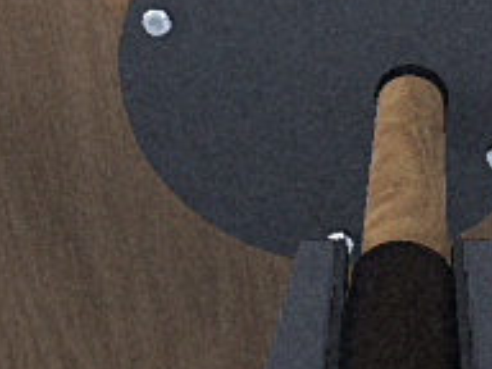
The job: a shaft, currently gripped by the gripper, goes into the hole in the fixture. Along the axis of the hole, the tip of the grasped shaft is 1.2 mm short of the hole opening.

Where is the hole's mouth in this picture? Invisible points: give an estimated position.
[411, 97]
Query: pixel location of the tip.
[410, 104]
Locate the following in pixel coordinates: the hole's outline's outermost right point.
[448, 99]
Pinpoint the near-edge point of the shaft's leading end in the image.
[411, 75]
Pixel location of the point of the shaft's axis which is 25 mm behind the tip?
[406, 198]
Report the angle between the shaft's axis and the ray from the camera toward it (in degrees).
38°
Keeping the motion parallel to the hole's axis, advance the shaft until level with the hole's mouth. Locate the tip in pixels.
[410, 100]
